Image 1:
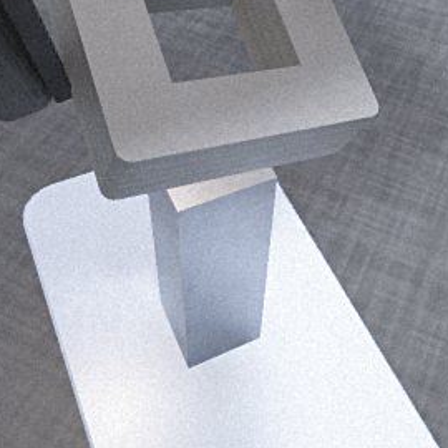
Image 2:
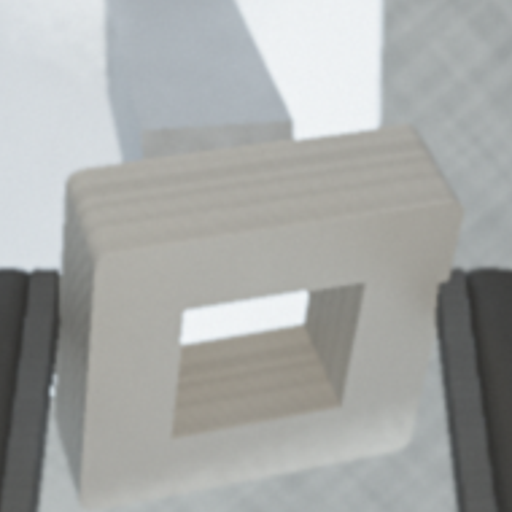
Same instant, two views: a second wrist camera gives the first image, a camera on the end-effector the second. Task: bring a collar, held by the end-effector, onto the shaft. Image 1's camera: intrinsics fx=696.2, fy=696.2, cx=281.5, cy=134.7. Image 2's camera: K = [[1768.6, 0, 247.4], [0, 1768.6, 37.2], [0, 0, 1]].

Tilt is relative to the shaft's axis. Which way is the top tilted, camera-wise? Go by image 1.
Toward the camera.
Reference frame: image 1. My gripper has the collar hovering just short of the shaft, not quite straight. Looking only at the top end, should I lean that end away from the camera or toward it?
Away from the camera.
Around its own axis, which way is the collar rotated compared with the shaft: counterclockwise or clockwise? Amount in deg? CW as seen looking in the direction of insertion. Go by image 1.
clockwise, 2°
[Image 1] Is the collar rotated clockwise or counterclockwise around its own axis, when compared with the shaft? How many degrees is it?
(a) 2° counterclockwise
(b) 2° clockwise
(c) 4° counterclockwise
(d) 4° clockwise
b
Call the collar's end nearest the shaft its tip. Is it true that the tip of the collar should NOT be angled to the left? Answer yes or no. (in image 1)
yes
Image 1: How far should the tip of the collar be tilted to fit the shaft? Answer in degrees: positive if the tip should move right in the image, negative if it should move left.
+16°
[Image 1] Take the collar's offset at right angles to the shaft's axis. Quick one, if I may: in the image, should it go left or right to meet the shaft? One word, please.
right
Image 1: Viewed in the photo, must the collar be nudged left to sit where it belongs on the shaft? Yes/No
No
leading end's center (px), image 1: (193, 63)
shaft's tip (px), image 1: (207, 155)
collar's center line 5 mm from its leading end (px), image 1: (206, 36)
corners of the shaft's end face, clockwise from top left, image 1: (140, 135), (234, 107), (277, 177), (177, 211)
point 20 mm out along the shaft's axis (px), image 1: (206, 28)
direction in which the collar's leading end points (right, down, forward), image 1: [-0.36, 0.44, 0.82]
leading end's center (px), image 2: (229, 275)
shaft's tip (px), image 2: (219, 195)
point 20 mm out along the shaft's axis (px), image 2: (257, 306)
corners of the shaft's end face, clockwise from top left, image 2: (141, 129), (294, 120), (294, 259), (145, 270)
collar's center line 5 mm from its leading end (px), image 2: (250, 323)
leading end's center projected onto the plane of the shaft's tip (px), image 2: (203, 192)
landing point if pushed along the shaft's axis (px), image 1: (196, 156)
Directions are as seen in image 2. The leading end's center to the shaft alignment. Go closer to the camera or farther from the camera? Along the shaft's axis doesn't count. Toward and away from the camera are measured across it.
farther
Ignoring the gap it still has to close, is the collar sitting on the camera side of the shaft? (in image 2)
Yes
